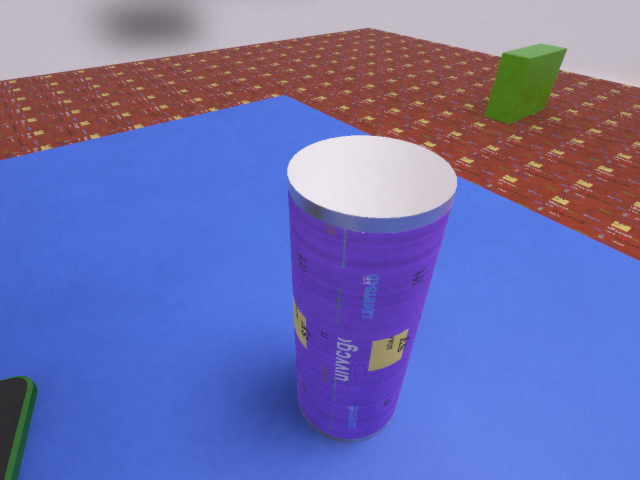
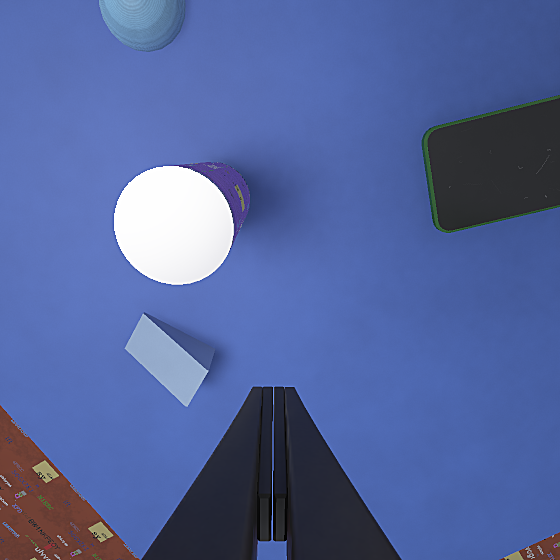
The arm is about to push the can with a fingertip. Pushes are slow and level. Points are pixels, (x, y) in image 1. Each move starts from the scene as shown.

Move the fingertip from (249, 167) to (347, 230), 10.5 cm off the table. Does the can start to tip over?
Yes

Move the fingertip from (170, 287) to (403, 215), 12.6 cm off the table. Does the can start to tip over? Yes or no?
Yes
